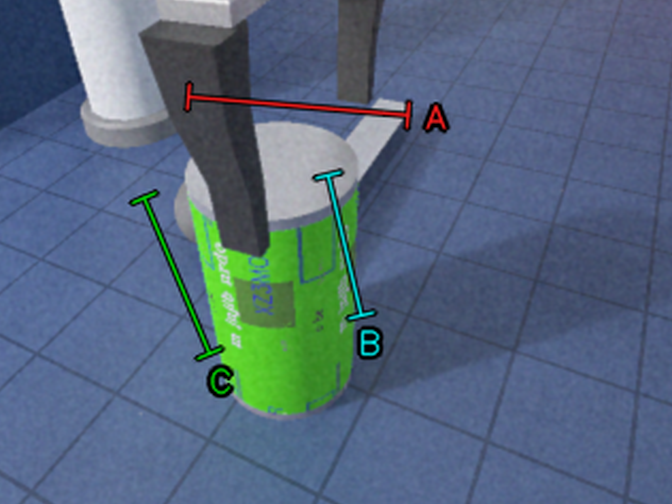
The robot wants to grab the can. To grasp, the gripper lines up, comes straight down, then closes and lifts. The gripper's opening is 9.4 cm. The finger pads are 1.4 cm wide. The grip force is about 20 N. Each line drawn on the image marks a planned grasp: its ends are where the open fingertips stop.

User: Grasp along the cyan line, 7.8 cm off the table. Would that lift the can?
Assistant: No
